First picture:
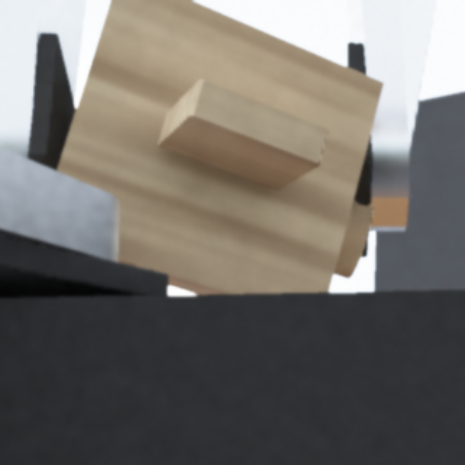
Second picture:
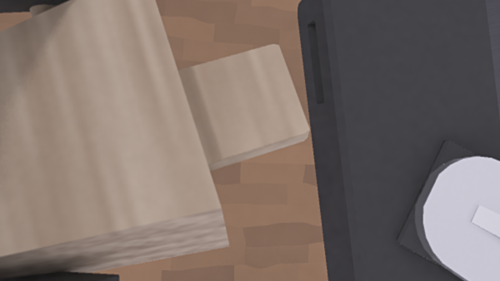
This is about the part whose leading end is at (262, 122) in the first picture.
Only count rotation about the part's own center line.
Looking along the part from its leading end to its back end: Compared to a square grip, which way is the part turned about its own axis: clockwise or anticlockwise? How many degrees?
Clockwise, 17 deg
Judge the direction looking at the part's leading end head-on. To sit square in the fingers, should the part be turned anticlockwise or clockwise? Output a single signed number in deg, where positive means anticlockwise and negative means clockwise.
17
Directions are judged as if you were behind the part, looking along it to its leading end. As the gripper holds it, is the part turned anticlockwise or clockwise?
Anticlockwise
